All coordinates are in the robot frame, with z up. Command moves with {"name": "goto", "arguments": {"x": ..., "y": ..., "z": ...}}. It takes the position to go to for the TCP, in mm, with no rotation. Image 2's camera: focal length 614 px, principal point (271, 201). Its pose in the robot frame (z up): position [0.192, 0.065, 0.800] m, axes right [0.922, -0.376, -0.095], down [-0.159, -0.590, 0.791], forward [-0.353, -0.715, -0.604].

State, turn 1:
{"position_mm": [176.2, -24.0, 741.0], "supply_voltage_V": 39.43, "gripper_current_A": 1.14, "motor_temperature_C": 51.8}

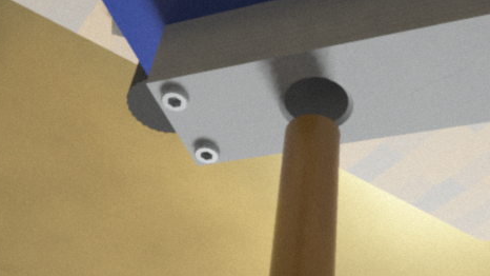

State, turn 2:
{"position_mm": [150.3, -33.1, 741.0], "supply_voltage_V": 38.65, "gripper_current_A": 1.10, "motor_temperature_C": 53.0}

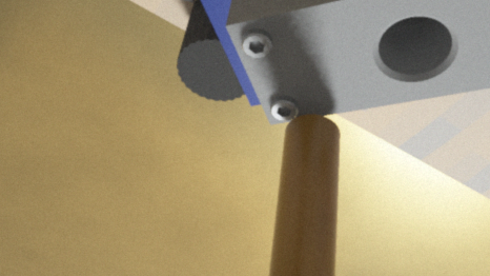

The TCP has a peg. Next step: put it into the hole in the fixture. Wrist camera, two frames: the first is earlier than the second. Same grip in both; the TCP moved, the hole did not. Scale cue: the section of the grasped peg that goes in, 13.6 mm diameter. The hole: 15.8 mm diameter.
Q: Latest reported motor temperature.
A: 53.0 C
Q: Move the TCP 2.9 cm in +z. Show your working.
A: Now at [150.3, -33.1, 741.0]
Move by [0.0, 0.0, 29.0]
x: 150.3 + 0.0 = 150.3
y: -33.1 + 0.0 = -33.1
z: 741.0 + 29.0 = 770.0
Answer: {"name": "goto", "arguments": {"x": 150.3, "y": -33.1, "z": 770.0}}
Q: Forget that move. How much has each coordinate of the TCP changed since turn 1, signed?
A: [-25.9, -9.1, 0.0]
